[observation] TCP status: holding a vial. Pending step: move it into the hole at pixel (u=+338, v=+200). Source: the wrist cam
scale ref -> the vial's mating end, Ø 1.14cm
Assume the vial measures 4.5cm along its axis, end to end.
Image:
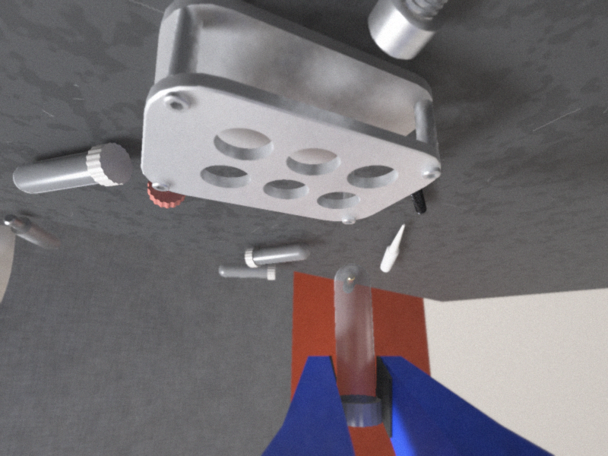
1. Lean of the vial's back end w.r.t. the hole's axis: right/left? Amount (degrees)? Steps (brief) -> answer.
Leading end at [351, 264]
30 mm back along its center line: [355, 363]
If it were straight, that would be at [354, 363]
The difference has a component of 0.6 px right
At about 3.39 px/mm, that's 0.6 / 3.39 = 0.2 mm
Its back end leans asin(0.2 / 30) = 0° that way
So: 0 degrees
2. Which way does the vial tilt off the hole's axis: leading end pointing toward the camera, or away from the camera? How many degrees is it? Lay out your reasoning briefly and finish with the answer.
If it were straight, the vial would be seen about 77° from end-on
It's seen about 80° from end-on
Its back end leans 80 - 77 = 3° away from the camera, so its leading end points toward the camera
So: toward, 3 degrees
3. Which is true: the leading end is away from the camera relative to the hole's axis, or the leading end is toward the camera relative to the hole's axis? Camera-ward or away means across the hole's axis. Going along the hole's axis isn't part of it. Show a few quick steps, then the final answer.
Leading end at [351, 264], hole at [338, 200]
Gap along the axis ≈ 17.0 mm
Pushed straight in, it lands at [350, 215]
Its miss has a component of 14.5 px away from the camera
Scale that way ≈ 1.17 px/mm
Offset = 14.5 / 1.17 = 12.4 mm
So: away
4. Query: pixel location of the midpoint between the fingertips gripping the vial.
[353, 380]
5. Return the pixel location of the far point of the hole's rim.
[338, 209]
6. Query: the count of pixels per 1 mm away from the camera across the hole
1.3
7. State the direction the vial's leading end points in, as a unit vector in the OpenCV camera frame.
[0.00, -0.96, 0.27]
